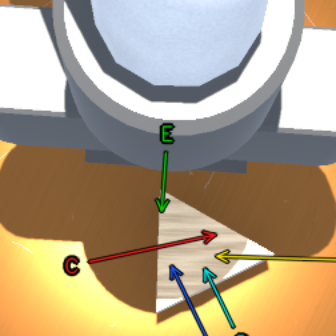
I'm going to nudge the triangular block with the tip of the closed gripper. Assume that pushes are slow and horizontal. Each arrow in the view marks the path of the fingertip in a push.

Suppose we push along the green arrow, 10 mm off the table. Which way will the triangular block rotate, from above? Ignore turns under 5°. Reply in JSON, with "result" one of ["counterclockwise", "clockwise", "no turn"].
{"result": "counterclockwise"}
